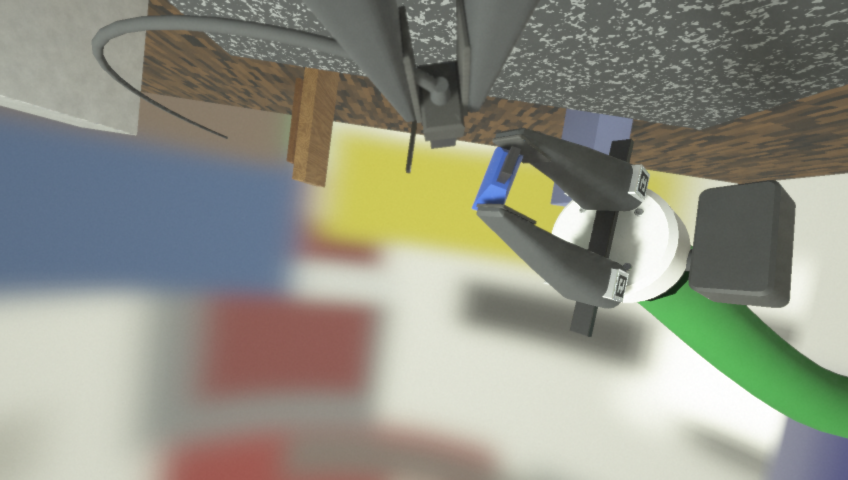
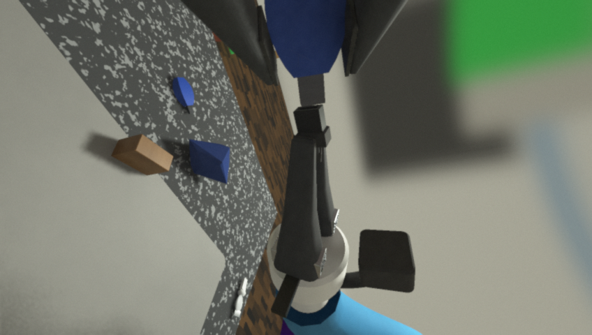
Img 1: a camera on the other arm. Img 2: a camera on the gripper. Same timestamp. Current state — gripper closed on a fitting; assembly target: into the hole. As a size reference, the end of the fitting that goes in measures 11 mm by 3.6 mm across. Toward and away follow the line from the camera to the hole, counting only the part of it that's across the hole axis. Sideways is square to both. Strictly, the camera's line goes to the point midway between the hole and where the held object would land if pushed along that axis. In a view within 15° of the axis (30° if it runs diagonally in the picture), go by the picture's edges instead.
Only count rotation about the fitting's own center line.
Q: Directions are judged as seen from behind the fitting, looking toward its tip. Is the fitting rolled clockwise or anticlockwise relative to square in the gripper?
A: Anticlockwise
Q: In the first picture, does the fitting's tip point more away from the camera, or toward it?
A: Toward
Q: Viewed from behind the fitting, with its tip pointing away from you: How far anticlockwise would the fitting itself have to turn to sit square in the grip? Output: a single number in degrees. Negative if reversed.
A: -7
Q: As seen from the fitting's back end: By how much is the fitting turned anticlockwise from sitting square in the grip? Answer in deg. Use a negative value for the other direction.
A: 7
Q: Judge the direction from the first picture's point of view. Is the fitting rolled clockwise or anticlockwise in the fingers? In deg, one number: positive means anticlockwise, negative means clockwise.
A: -7
